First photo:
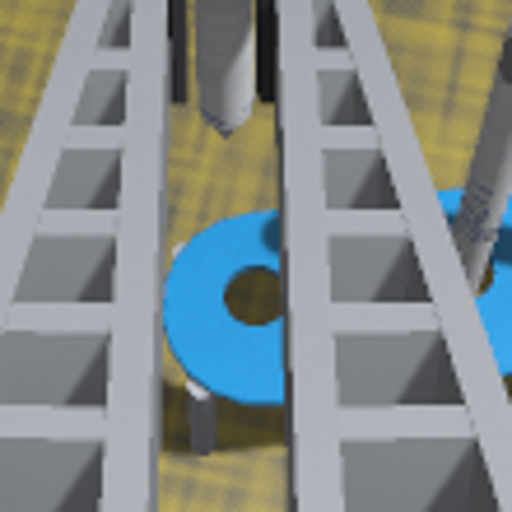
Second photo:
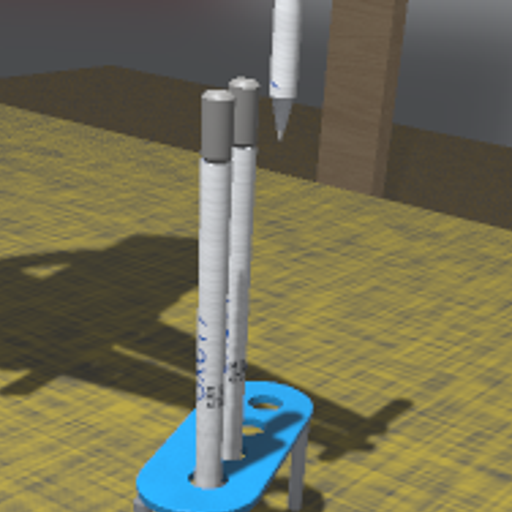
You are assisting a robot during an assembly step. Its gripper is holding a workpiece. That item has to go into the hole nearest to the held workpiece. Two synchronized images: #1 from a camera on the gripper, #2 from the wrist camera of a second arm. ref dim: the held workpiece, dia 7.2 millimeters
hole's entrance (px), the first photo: (256,295)
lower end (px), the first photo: (225,137)
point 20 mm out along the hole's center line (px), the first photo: (257,254)
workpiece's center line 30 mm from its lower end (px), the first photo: (224,40)
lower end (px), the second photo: (280,140)
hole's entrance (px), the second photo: (265,402)
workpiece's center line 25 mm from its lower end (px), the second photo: (286,33)
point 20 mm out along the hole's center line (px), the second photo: (269,341)
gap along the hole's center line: 74.1 mm
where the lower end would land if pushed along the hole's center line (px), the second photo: (263,394)
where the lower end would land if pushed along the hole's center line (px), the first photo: (225,311)
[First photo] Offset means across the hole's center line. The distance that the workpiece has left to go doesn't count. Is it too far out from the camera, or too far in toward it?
Too far in toward the camera, 3.1 mm.
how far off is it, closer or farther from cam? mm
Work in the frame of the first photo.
closer, 3.1 mm
